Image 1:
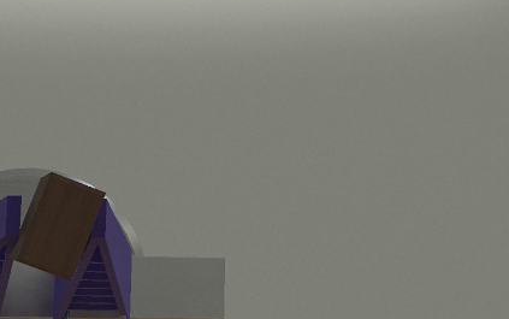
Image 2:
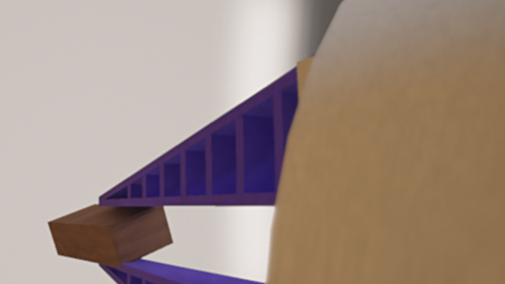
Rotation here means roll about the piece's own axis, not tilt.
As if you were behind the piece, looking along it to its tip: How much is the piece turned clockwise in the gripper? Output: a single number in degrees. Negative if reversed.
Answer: -19
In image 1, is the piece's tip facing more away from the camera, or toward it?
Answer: toward
